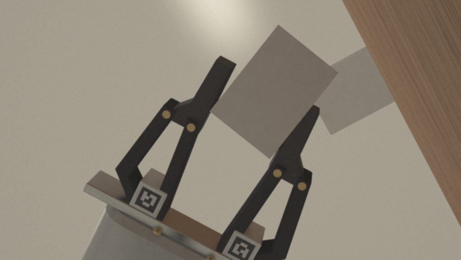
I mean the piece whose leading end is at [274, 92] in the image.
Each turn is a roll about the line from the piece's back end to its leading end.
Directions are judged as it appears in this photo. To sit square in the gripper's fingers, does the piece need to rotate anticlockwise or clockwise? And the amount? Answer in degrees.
11 deg anticlockwise
